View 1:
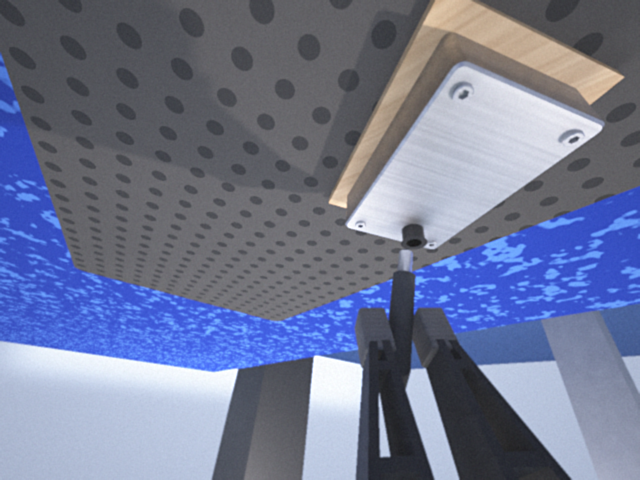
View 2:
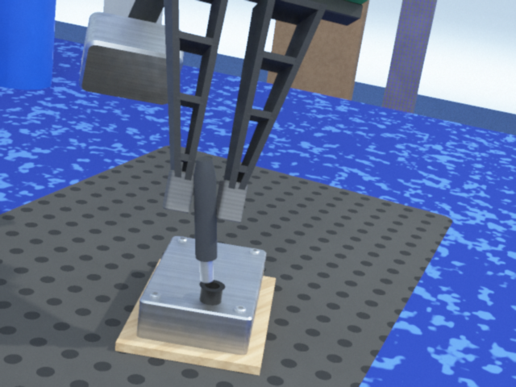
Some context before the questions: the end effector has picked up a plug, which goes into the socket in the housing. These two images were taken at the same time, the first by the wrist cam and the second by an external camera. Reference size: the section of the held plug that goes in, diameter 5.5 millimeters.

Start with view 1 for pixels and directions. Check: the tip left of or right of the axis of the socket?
Left

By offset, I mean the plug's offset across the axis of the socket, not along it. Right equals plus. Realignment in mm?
3.5 mm

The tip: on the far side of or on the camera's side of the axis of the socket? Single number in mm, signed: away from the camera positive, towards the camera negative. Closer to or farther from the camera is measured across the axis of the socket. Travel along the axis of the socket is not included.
1.1

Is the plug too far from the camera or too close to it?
Too far from the camera, by 1.1 mm.

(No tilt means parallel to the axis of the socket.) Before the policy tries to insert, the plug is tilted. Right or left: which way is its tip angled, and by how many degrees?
Right, 8 degrees
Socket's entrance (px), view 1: [414, 243]
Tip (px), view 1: [406, 251]
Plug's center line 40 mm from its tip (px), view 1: [398, 352]
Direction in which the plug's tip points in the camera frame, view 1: [0.23, -0.84, 0.49]
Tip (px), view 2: [206, 280]
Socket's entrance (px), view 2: [212, 285]
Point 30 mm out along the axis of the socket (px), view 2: [221, 217]
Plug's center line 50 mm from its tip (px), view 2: [204, 164]
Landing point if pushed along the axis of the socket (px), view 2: [205, 287]
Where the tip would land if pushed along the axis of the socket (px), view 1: [405, 245]

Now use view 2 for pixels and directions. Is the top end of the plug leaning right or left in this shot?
Left.

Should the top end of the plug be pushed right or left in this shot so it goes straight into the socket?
Right.

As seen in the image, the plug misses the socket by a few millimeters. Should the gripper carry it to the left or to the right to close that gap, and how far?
To the right, 2.5 mm

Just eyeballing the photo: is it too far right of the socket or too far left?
It's too far left.
